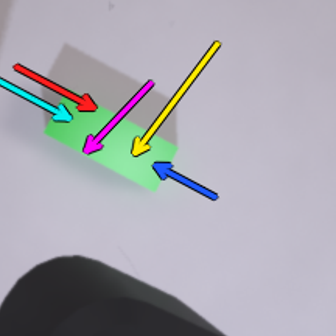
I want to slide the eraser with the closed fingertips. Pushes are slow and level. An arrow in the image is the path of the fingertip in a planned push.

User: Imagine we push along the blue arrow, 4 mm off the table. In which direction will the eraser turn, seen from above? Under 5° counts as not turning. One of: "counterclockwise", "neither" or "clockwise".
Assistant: neither
